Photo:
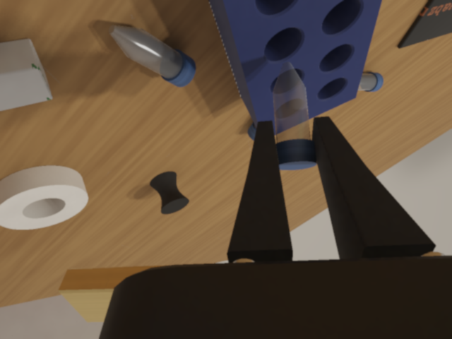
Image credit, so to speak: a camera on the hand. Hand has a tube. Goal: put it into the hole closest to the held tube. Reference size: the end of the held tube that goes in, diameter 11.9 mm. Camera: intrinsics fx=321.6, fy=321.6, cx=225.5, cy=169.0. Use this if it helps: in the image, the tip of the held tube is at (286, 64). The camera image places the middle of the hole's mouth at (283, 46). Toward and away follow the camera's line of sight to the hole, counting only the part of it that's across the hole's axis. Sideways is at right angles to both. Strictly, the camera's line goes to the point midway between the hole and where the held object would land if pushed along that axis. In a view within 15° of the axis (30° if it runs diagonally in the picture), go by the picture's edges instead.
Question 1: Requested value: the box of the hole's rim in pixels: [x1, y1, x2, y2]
[264, 28, 302, 62]

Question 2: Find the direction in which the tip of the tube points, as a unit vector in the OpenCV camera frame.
[-0.04, -0.98, 0.20]

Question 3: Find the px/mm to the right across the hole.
2.8

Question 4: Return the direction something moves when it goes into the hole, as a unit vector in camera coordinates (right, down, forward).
[-0.36, -0.84, 0.40]

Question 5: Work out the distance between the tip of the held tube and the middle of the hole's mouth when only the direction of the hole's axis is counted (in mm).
6

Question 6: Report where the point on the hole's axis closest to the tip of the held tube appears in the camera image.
(291, 58)

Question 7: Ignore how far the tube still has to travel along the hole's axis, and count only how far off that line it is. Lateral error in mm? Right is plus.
-2 mm

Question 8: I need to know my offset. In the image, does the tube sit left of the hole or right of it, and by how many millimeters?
Left of it, 2 mm

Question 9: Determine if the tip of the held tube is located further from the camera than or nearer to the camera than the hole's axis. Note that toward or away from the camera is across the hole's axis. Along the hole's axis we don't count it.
further

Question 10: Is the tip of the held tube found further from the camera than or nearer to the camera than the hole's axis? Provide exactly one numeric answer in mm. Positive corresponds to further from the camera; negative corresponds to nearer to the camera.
1

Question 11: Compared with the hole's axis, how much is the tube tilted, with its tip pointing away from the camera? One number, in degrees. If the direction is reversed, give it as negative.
-3

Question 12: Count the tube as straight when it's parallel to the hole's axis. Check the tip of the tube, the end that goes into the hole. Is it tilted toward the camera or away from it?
Toward the camera

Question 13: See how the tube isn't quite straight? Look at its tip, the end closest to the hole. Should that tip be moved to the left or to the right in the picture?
Left

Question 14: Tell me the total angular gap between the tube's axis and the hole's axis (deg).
23
